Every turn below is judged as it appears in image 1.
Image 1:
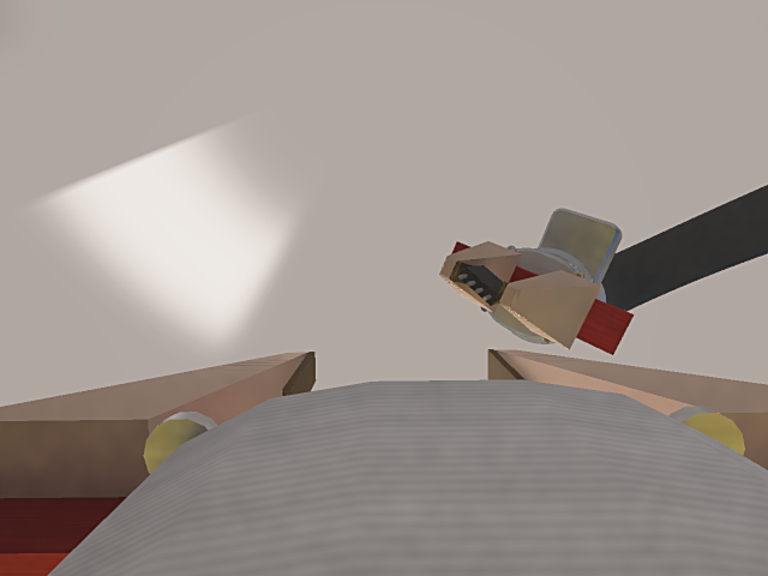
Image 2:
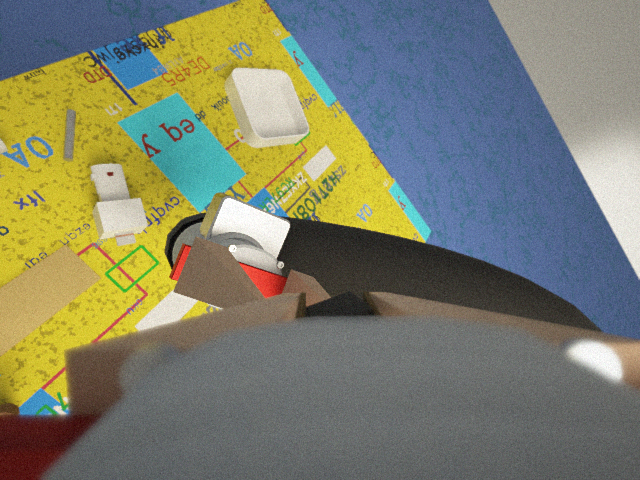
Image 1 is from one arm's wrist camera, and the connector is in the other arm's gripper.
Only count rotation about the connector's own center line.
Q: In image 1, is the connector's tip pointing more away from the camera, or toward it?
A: Toward
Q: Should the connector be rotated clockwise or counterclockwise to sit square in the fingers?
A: Counterclockwise
